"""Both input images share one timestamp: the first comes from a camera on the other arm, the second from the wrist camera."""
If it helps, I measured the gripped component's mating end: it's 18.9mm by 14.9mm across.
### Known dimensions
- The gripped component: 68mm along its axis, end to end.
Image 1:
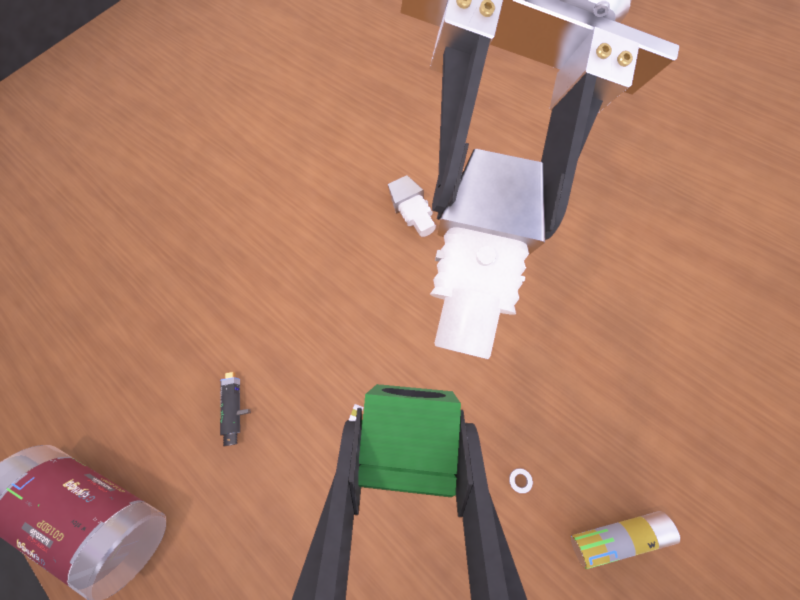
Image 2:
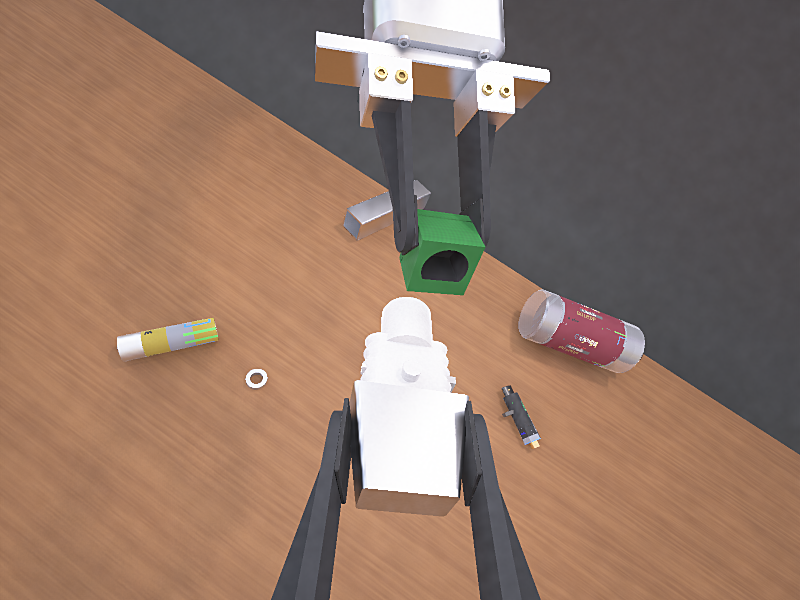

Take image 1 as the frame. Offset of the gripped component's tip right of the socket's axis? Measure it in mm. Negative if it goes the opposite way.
14

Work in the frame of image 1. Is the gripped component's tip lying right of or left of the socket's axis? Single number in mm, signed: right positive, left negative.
14

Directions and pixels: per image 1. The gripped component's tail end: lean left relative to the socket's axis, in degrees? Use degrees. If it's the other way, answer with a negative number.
-9.0

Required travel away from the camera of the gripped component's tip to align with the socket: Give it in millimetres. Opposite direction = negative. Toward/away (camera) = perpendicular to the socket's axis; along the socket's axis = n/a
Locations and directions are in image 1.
-14
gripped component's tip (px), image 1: (461, 352)
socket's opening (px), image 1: (413, 392)
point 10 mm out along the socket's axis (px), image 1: (416, 358)
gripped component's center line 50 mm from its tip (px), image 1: (492, 212)
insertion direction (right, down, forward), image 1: [-0.08, 0.99, -0.12]
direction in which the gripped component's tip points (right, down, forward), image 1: [-0.24, 0.97, -0.10]
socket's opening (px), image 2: (444, 269)
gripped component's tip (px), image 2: (406, 314)
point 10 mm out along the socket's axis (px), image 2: (450, 286)
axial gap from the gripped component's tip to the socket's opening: 13 mm
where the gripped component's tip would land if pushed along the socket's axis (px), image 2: (401, 291)
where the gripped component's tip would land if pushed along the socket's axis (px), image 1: (458, 391)
